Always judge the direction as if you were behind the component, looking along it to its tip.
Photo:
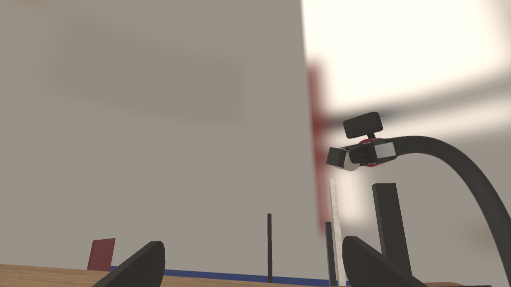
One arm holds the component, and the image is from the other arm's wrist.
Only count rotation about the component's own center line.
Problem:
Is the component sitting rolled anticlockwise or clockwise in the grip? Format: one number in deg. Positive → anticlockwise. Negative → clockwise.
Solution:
20.9
